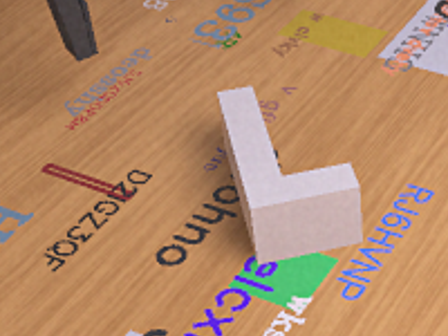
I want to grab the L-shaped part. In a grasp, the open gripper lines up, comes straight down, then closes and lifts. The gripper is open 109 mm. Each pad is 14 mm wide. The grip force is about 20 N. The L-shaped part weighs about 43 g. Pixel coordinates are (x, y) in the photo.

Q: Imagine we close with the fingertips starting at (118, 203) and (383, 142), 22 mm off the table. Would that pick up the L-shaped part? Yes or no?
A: Yes
